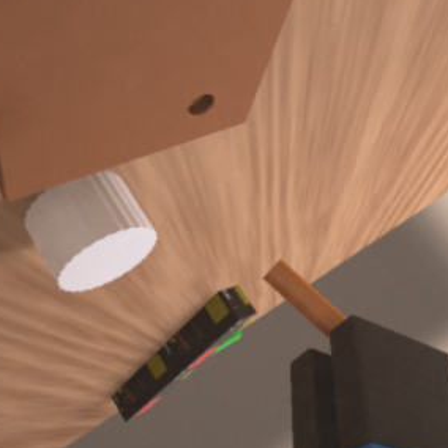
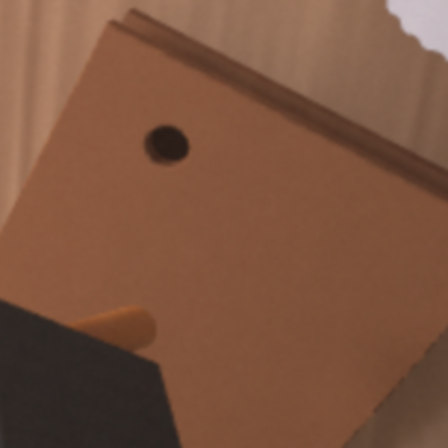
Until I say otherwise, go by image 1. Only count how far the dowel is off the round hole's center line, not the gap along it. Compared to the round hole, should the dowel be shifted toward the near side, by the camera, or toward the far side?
Toward the far side, 10.1 mm.
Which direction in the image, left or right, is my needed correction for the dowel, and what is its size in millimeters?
Right, 8.2 mm
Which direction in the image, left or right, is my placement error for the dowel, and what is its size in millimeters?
Left, 8.2 mm
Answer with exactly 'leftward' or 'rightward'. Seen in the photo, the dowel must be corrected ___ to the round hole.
rightward
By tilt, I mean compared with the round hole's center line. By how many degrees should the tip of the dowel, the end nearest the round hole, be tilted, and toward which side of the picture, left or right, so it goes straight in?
11.9° to the right
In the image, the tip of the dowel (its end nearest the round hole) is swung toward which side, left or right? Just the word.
left
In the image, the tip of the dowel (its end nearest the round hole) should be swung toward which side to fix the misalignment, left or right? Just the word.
right
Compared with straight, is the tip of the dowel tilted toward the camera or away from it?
The tip is tilted 14.0° toward the camera.
